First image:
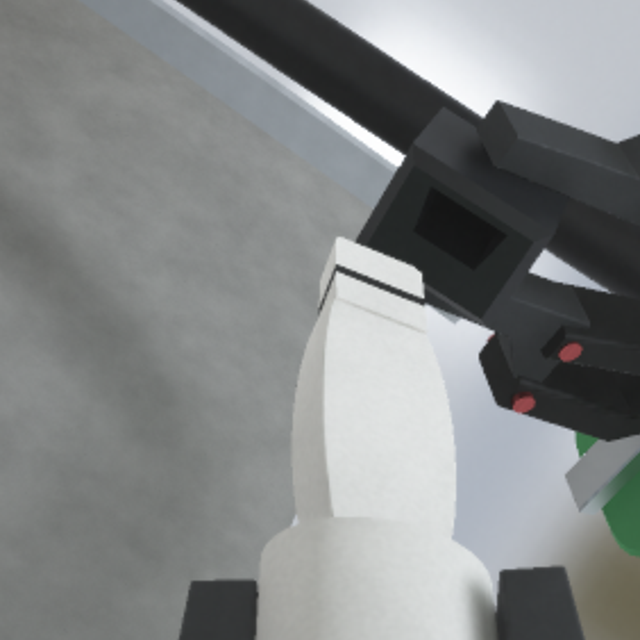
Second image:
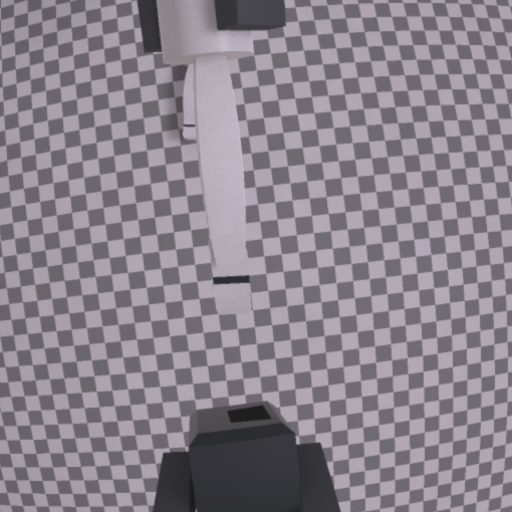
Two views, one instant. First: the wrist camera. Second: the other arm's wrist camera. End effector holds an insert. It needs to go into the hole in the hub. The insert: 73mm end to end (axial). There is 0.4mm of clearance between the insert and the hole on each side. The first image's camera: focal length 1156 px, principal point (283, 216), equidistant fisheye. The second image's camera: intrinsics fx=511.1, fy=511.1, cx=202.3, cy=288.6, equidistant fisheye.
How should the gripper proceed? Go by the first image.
Swing the insert's back end 20° left and 9° up in the image, pivoting on its tip. Move the insert 7 mm right and 3 mm down in the image. Then guide it straight in.
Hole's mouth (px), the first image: (456, 231)
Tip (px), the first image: (366, 269)
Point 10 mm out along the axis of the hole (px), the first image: (440, 257)
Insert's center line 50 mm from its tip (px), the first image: (376, 541)
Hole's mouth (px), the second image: (248, 414)
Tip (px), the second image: (231, 305)
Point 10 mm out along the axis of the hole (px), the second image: (243, 369)
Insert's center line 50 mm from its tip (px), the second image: (211, 82)
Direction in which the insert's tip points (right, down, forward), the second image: [0.10, 0.93, 0.36]
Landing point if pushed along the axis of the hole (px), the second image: (243, 406)
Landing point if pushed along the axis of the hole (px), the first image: (413, 205)

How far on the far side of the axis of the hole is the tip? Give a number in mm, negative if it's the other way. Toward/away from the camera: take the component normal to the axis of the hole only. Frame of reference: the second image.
8

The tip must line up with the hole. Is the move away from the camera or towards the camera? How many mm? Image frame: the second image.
Towards, 8 mm
